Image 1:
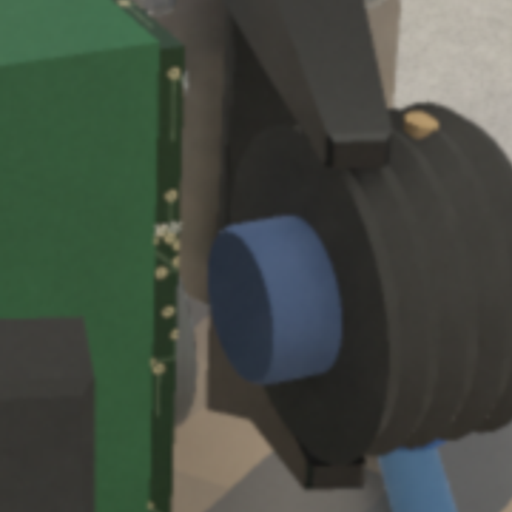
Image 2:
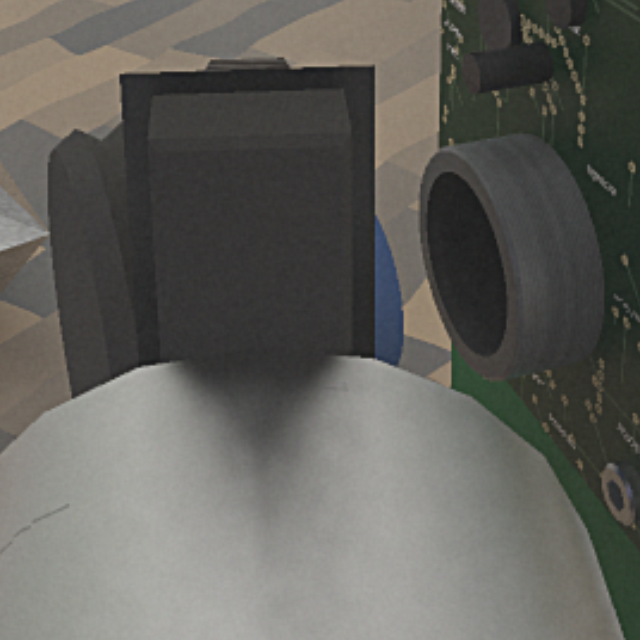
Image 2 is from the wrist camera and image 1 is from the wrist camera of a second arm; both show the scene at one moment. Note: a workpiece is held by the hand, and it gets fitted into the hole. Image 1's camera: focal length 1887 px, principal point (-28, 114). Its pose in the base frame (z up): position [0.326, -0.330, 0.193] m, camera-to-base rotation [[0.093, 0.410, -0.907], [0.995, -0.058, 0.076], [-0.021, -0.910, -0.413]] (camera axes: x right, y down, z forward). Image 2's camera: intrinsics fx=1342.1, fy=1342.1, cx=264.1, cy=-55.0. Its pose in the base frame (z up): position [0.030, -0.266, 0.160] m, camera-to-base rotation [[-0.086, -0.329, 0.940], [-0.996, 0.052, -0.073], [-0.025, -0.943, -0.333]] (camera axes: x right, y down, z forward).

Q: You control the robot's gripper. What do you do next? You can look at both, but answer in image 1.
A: It's lined up and straight, so slide it straight in.
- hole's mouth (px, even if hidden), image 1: (154, 323)
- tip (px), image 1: (239, 306)
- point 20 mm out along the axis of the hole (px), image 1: (315, 292)
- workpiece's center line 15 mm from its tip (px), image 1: (357, 283)
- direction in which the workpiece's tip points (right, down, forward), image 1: [-0.95, 0.15, -0.27]
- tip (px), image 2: (369, 282)
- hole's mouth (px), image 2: (464, 263)
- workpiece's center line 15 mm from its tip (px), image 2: (224, 312)
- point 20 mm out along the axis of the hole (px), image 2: (277, 302)
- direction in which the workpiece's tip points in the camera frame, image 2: [0.95, -0.12, 0.28]
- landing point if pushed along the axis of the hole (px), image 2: (464, 262)
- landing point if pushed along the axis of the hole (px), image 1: (154, 322)
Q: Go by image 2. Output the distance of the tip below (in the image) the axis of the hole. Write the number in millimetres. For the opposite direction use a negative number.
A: -0.1
